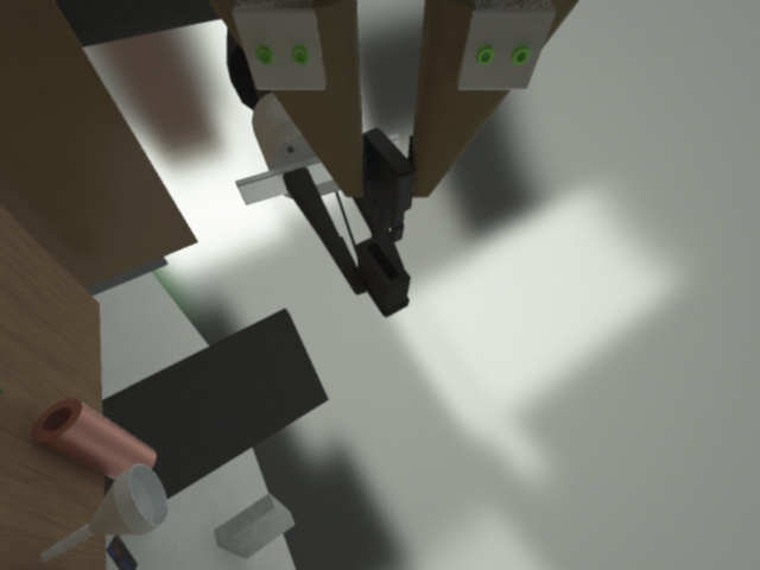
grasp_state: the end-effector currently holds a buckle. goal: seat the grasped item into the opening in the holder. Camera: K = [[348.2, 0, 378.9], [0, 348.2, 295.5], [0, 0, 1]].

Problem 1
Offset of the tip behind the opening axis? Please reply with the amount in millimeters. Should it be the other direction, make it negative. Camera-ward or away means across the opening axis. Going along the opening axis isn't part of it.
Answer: 9

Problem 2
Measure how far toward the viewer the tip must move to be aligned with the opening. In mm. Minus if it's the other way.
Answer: 9

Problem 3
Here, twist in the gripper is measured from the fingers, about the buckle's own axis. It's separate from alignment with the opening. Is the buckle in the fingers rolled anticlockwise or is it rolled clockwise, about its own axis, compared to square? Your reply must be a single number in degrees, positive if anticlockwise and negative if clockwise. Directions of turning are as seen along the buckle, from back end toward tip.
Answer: 31

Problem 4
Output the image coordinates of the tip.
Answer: [386, 226]

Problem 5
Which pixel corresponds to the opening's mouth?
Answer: [382, 260]

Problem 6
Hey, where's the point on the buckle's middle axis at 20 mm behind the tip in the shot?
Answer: [386, 195]

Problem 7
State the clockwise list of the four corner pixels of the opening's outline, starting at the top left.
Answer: [366, 246], [375, 241], [400, 275], [390, 280]

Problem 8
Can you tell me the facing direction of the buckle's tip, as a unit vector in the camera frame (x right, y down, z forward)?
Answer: [0.00, 0.45, 0.89]

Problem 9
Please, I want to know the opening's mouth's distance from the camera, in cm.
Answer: 17.3 cm

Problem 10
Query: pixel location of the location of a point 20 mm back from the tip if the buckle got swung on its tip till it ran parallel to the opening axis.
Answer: [387, 195]

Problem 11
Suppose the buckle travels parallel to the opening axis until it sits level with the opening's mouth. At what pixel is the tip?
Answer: [385, 246]

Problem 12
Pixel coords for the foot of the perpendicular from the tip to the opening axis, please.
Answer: [383, 241]

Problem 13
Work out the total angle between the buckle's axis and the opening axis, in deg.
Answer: 1
